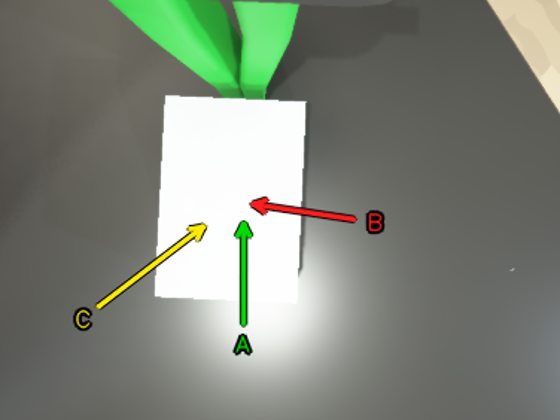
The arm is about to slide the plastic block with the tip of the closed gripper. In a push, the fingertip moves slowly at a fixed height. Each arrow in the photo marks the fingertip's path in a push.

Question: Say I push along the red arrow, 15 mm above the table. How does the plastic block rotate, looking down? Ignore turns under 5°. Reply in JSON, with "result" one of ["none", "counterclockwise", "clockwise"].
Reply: {"result": "none"}
